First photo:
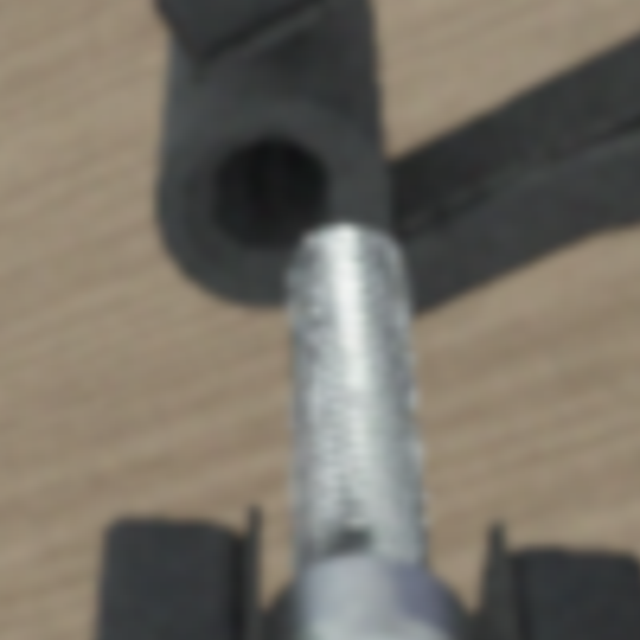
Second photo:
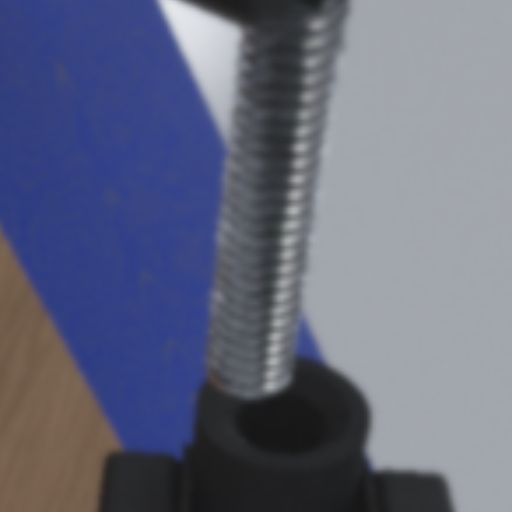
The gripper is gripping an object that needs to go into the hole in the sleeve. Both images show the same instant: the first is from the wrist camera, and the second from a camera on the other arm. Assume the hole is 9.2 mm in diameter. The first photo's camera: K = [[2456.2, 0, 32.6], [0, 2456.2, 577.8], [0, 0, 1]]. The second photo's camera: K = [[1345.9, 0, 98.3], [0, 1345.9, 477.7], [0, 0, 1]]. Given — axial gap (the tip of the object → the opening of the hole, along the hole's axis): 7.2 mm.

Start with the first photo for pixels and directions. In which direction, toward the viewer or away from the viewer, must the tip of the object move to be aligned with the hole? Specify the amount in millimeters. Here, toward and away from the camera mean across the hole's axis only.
1.7 mm toward

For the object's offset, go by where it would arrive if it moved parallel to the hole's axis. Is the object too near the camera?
No

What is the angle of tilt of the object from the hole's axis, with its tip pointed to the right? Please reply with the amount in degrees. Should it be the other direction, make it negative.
0

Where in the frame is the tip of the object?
[347, 275]

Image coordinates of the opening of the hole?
[271, 207]

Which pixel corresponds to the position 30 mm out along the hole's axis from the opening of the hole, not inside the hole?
[270, 432]

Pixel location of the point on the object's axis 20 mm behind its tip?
[355, 429]

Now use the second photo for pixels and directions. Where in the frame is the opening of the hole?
[283, 408]

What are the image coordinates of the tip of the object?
[247, 371]

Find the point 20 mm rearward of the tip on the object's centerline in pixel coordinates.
[273, 179]

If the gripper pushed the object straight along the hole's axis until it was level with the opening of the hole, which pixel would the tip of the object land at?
[240, 430]

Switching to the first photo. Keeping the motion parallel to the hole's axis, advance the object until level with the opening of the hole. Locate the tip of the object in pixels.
[345, 226]
